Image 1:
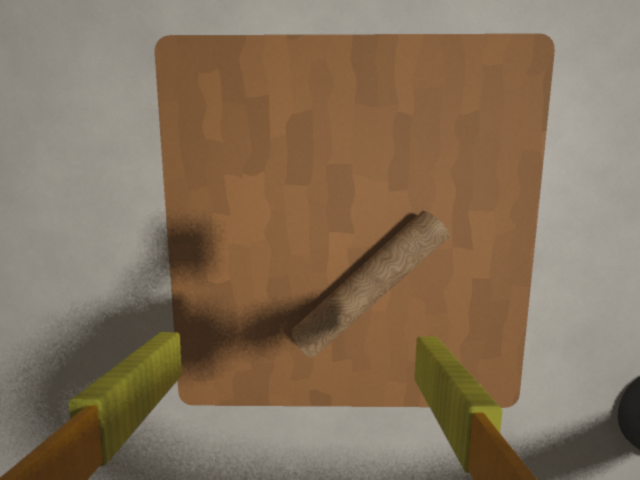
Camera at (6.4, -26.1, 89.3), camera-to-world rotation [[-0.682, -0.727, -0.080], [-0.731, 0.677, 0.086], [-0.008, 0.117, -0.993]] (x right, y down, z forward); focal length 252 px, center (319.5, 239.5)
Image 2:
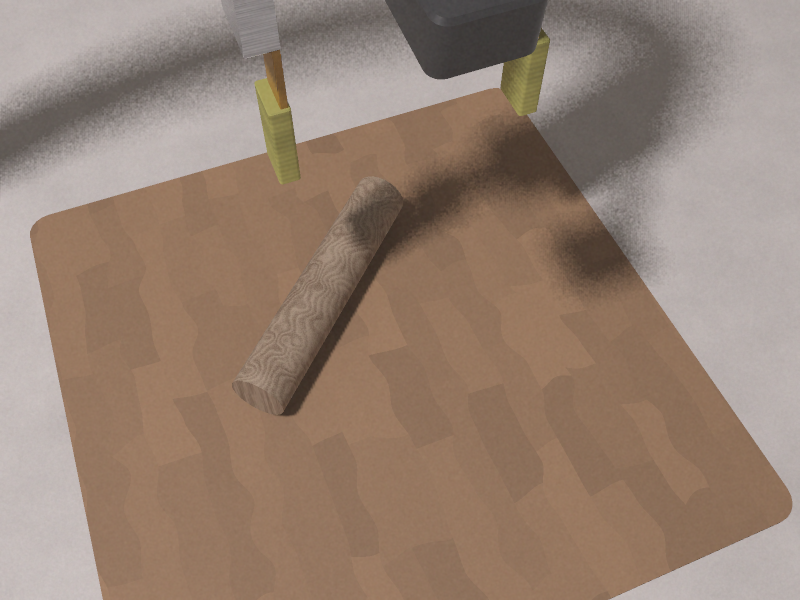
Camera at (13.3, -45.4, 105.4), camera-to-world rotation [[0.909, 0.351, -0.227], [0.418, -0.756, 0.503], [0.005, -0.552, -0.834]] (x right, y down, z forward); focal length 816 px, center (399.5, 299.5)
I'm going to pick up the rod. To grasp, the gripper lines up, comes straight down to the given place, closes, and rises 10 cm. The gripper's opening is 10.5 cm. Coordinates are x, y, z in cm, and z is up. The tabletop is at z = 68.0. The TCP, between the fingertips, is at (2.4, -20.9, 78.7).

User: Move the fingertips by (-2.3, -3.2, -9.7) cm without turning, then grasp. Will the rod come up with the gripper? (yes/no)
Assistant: yes

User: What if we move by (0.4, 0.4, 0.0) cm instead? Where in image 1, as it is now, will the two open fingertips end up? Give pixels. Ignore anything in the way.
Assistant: (168, 353) and (401, 357)

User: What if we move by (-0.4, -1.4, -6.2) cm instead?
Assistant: (249, 294) and (401, 296)

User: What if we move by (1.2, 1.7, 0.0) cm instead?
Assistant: (136, 359) and (369, 363)

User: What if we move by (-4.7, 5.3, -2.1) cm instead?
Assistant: (198, 450) and (383, 454)
